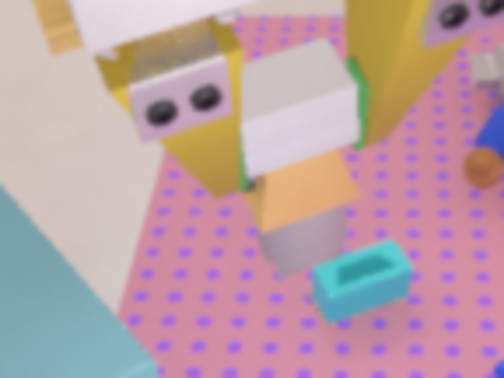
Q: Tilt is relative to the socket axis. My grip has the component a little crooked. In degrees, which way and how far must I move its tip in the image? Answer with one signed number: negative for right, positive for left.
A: 5.9°

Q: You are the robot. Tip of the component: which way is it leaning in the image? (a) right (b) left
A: a

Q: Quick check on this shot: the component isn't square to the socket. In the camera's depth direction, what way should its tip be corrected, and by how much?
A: Toward the camera, 3.0°

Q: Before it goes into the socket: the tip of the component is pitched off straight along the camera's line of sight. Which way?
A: Away from the lens

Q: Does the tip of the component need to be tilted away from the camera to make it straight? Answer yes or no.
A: no

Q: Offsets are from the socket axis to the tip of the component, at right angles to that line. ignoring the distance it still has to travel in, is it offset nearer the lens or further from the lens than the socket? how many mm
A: nearer the lens, 11.2 mm

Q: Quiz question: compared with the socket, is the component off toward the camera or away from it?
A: Toward it

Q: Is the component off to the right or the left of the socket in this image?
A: The left

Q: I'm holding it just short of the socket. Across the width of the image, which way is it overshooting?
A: To the left.

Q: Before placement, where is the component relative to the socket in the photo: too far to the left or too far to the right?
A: It's too far to the left.
